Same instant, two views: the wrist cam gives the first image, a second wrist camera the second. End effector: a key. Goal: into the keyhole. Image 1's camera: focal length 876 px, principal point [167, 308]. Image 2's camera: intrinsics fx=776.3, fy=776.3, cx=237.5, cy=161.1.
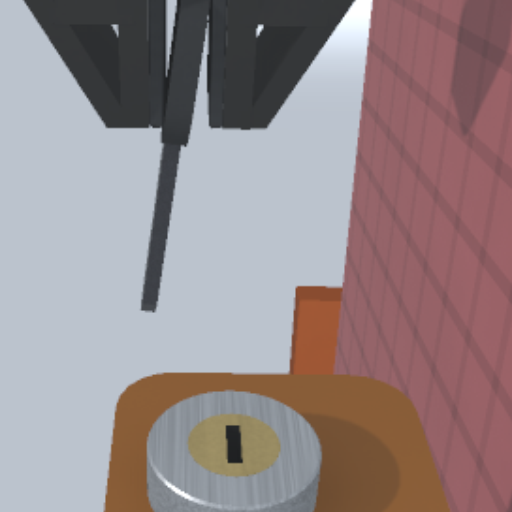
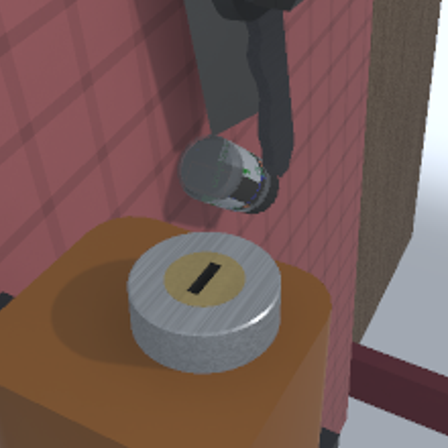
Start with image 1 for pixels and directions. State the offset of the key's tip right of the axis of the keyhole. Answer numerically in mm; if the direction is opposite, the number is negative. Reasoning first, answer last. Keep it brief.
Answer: Tip at [148, 306], keyhole at [233, 443]
Gap along the axis ≈ 25.8 mm
Pushed straight in, it lands at [149, 447]
Its miss has a component of 84.0 px left
Scale that way ≈ 6.52 px/mm
Offset = 84.0 / 6.52 = 12.9 mm
Answer: -12.9
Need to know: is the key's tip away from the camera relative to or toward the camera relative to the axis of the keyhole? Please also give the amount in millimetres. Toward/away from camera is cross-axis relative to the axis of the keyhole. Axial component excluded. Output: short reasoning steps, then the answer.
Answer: Image 1: tip at [148, 306], keyhole at [233, 443]
Image 2: tip at [279, 171], keyhole at [204, 278]
Let g be the gap along the axis, d the offset away from image 1's camera, and s the offset to the right in image 1
s ≈ -12.9 mm
In image 1 it looks 17.7 mm out along the axis: 0.74 g + 0.67 d + 0.04 s = 17.7
In image 2 it looks 15.5 mm out along the axis: 0.75 g - 0.57 d + 0.35 s = 15.5
Solving: g = 25.7 mm, d = -1.2 mm
Answer: Toward, 1.2 mm
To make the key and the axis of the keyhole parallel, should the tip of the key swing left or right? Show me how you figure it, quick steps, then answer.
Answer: Tip at [148, 306]
30 mm back along its center line: [178, 95]
If it were straight, that would be at [145, 93]
The difference has a component of 32.9 px right
At about 8.46 px/mm, that's 32.9 / 8.46 = 3.9 mm
Its back end leans asin(3.9 / 30) = 7° that way, so its tip points left
Answer: Right
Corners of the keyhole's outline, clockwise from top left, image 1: [225, 425], [240, 425], [242, 463], [227, 463]
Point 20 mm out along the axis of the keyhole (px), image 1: [240, 337]
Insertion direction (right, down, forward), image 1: [0.00, 0.84, 0.55]
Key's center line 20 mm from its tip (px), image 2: [266, 48]
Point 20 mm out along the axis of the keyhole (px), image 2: [201, 184]
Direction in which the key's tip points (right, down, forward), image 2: [0.12, 0.86, 0.50]
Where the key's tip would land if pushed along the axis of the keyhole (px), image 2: [274, 298]
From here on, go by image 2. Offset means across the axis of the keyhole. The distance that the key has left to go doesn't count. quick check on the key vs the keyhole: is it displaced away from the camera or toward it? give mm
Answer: toward the camera, 4.9 mm
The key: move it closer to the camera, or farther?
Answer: Farther
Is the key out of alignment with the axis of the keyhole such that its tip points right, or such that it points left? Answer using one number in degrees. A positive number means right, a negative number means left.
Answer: 7
